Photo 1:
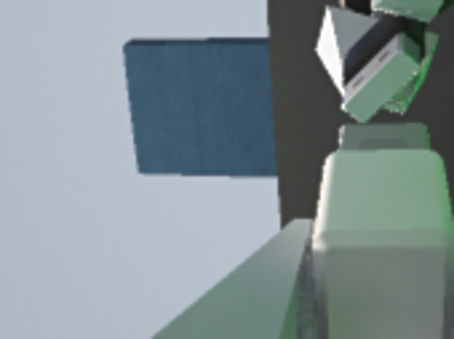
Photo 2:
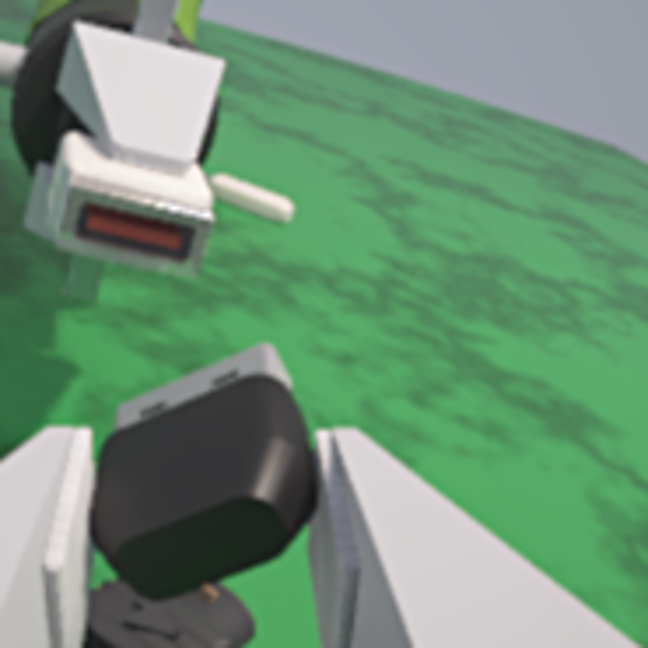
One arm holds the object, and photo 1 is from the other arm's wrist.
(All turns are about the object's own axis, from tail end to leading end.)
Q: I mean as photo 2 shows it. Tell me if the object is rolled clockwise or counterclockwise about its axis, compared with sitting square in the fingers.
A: counterclockwise

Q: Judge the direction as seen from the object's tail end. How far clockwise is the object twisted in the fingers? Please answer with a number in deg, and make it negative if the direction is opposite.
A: -27

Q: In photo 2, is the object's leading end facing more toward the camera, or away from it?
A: away

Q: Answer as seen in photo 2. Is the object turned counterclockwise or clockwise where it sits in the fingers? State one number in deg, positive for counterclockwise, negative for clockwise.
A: 27
